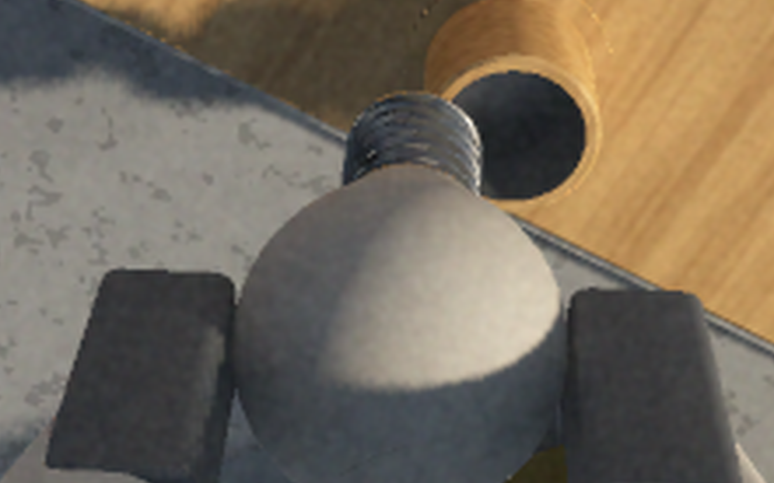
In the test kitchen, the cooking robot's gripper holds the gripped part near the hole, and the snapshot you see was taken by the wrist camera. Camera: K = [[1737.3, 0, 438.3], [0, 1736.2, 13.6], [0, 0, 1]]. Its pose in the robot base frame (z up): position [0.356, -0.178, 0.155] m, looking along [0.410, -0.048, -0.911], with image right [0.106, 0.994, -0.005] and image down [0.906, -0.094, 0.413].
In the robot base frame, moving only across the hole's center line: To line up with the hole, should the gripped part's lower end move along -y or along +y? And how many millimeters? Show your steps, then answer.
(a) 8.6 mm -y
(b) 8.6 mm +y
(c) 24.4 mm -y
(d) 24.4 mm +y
Move right ≈ 8.6 mm, along [0.09, 1.00, 0.00]
Move farther from the camera ≈ 0.2 mm, along [1.00, -0.09, 0.00]
y: 8.6 × 1.0 + 0.2 × -0.09 = 8.6 mm
=> b

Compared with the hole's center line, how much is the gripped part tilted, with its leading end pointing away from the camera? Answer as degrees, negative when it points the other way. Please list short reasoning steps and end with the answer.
If it were straight, the gripped part would be seen about 29° from end-on
It's seen about 33° from end-on
Its tail end leans 33 - 29 = 4° farther from the camera, so its leading end points closer to the camera
=> -4

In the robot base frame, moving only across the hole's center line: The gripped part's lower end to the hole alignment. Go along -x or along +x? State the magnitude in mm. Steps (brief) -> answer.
Move right ≈ 8.6 mm, along [0.09, 1.00, 0.00]
Move farther from the camera ≈ 0.2 mm, along [1.00, -0.09, 0.00]
x: 8.6 × 0.09 + 0.2 × 1.0 = 1.0 mm
=> 1.0 mm +x

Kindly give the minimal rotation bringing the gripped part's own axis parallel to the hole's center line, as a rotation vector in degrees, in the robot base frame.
[-2, -5, 0]

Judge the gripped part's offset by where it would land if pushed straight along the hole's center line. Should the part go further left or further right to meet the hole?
right

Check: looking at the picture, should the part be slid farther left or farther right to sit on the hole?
Farther right

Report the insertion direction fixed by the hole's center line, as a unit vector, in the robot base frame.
[0.00, 0.00, -1.00]

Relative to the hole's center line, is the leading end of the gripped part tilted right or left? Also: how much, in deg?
1° right

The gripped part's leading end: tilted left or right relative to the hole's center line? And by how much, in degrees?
1° right
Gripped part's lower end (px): [413, 145]
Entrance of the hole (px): [512, 137]
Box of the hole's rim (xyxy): [438, 71, 586, 201]
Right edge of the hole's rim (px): [586, 136]
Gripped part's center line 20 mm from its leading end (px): [404, 287]
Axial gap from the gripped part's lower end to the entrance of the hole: 1.5 mm
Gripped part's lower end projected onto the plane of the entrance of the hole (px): [414, 137]
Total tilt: 5°
